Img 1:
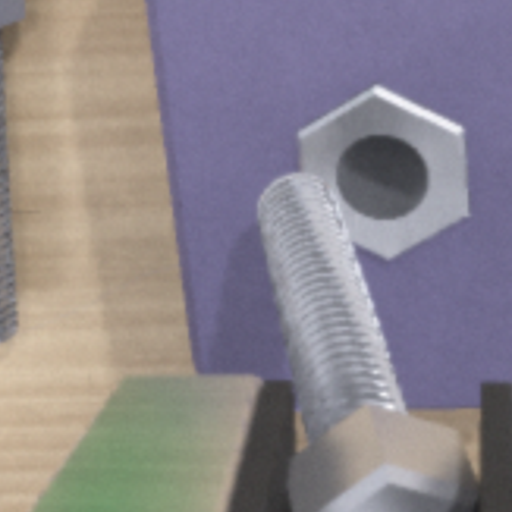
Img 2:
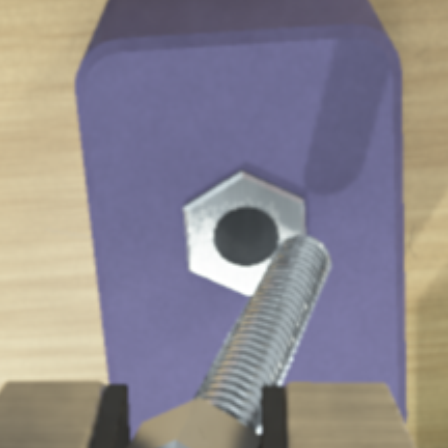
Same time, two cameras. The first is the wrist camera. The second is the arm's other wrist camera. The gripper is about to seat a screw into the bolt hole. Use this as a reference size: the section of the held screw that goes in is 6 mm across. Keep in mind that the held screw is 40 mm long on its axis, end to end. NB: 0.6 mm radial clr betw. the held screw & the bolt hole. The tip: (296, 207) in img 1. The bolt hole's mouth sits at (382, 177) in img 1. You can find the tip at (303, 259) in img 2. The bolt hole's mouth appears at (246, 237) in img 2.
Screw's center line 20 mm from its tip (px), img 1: (336, 350)
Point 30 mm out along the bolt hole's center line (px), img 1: (324, 400)
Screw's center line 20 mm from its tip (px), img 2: (253, 361)
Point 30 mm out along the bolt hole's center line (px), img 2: (254, 397)
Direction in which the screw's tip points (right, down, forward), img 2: [0.25, -0.31, 0.92]
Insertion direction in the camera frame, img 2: [-0.03, -0.32, 0.95]
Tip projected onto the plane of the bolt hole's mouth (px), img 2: (299, 236)
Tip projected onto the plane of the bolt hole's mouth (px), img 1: (307, 175)
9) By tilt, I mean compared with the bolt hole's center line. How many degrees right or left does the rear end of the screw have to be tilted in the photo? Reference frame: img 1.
16° left.
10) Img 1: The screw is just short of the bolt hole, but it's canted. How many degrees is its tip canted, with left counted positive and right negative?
+16°
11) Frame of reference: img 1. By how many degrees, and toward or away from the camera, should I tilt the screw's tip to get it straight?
5 degrees, toward the camera.
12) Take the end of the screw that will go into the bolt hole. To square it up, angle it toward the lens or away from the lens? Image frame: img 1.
Toward the lens
